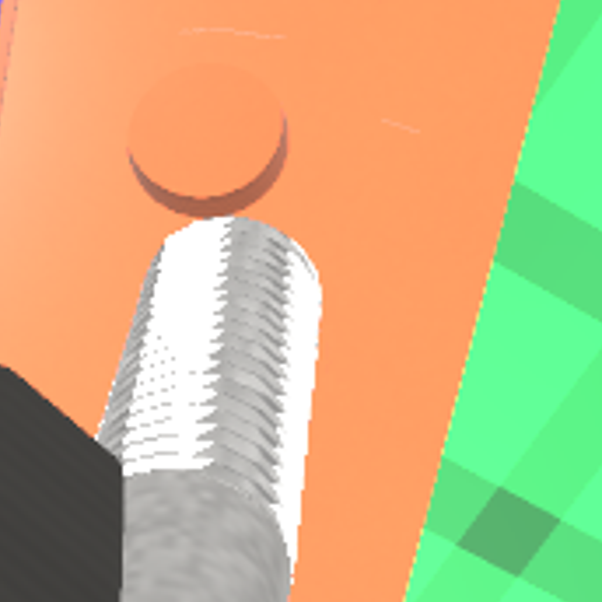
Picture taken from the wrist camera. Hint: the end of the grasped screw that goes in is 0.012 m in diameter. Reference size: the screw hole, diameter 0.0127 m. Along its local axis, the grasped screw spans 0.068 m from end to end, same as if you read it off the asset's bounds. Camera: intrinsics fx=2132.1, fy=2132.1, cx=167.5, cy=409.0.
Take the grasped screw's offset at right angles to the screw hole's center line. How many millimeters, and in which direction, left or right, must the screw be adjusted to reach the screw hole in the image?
0.9 mm, right
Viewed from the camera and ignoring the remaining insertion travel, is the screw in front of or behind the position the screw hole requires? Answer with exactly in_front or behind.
behind
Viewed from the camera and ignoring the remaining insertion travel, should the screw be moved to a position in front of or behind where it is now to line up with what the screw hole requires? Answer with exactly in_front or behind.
in_front
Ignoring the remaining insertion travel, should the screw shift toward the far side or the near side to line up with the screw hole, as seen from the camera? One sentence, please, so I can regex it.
It should shift toward the near side.
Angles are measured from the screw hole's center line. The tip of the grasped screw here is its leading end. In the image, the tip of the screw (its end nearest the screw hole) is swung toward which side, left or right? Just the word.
right
